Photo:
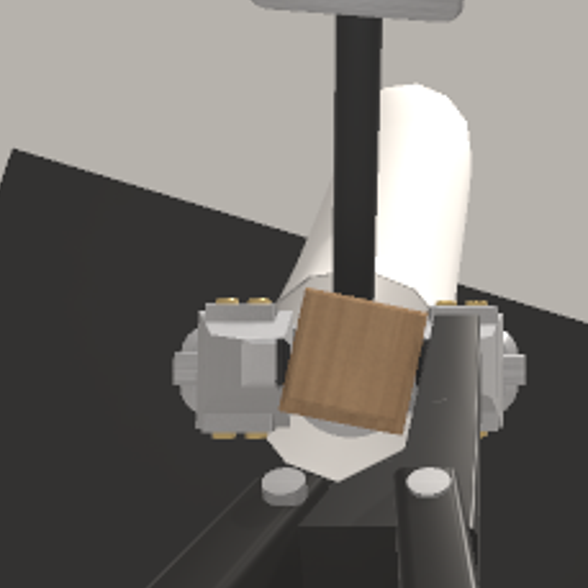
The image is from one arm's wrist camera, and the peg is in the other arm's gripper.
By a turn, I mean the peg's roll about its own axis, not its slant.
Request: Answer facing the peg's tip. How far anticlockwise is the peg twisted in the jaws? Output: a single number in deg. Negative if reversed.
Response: -11

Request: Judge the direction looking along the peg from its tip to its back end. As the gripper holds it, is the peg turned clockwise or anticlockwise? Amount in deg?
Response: 11° clockwise

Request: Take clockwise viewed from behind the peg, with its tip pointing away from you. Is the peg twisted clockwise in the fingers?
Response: no

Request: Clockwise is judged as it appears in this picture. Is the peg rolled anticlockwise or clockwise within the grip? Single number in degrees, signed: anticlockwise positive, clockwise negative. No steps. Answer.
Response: -11
